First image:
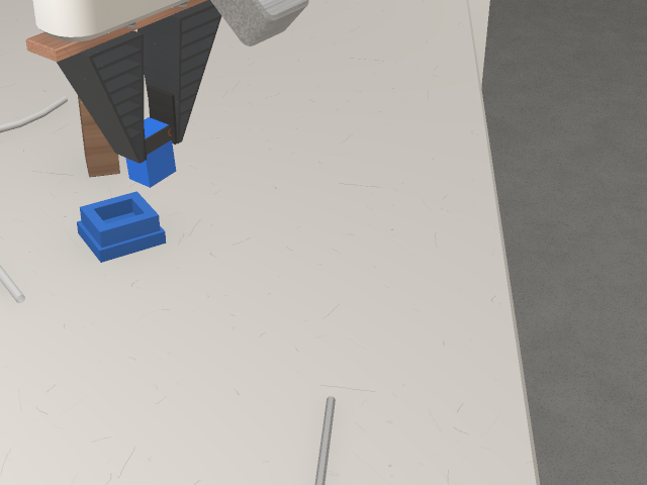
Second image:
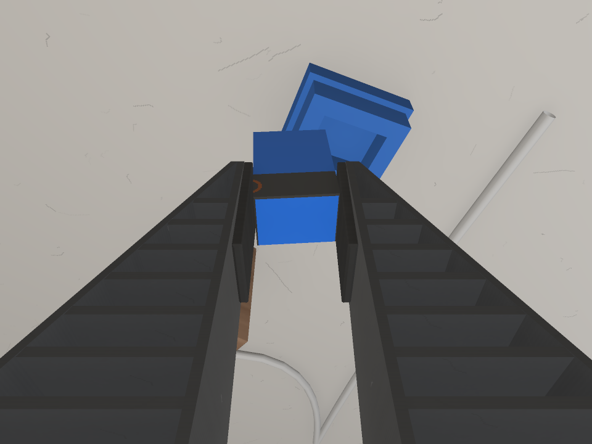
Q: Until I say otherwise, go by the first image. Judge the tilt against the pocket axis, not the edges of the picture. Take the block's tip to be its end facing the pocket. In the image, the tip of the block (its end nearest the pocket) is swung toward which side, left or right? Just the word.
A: right
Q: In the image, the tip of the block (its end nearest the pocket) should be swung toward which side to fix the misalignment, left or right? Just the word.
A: left
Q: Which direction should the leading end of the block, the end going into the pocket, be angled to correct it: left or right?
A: left
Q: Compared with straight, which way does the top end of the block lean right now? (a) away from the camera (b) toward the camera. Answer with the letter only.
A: b
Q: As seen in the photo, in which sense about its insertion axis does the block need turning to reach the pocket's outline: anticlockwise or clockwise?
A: clockwise
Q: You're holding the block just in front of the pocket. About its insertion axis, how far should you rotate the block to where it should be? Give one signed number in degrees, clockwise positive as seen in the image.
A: +21°
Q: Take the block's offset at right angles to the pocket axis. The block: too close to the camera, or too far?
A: Too far
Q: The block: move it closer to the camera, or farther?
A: Closer
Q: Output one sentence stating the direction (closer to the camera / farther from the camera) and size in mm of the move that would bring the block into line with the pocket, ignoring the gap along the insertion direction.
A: Move it 5 mm closer to the camera.
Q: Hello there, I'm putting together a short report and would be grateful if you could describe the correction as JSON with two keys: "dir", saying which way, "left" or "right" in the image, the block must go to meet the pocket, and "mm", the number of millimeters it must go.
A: {"dir": "left", "mm": 19}
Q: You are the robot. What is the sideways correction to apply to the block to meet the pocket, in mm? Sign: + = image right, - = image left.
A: -19 mm
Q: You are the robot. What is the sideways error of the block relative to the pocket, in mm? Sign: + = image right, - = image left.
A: +19 mm
